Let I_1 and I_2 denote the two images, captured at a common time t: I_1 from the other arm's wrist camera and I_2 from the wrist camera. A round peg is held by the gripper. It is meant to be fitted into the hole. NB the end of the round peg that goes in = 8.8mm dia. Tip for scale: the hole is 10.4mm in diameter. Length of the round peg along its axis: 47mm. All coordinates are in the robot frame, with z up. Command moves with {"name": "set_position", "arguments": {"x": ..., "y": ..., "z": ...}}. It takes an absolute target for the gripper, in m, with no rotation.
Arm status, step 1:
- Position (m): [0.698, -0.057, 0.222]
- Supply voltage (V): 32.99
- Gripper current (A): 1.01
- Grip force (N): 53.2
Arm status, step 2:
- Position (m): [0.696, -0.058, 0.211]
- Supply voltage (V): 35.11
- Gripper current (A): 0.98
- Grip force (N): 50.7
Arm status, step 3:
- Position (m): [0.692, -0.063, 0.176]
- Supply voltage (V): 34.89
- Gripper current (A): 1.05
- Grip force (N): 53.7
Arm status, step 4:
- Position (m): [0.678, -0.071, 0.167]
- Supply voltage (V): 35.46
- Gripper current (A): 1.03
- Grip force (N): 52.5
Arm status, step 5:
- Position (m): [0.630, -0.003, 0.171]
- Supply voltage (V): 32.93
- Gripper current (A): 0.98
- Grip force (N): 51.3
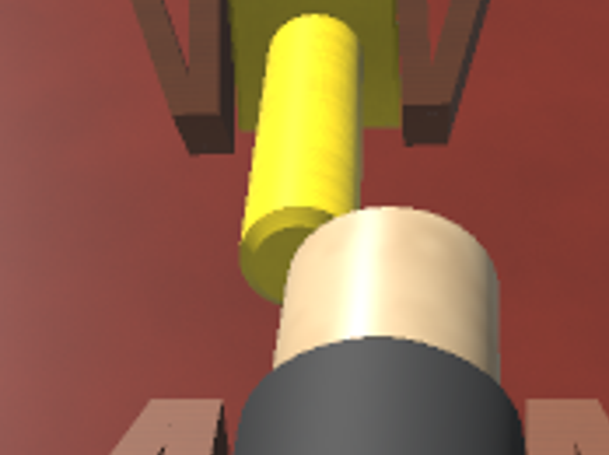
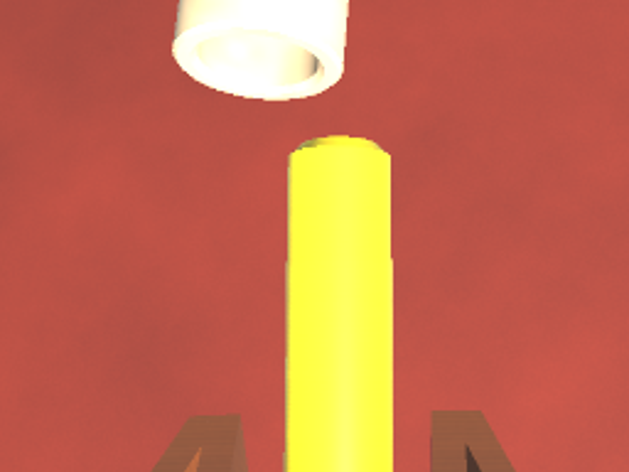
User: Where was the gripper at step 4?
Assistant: [0.678, -0.071, 0.167]
